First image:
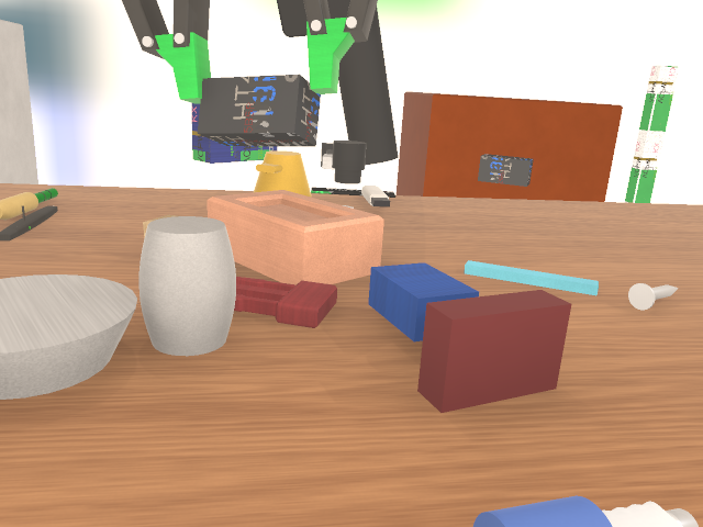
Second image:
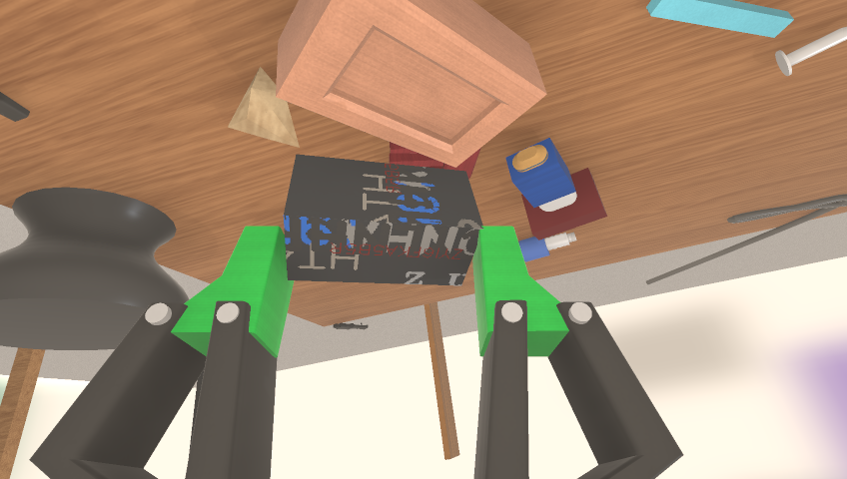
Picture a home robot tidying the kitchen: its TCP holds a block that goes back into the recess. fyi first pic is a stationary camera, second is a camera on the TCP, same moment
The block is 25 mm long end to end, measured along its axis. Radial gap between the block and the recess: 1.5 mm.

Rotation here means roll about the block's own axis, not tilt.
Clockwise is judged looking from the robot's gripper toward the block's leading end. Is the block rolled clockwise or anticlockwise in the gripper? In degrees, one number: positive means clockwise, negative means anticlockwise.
11

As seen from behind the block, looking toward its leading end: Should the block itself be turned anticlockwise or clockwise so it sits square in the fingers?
anticlockwise

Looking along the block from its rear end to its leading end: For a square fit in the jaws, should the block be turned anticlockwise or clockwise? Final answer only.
anticlockwise
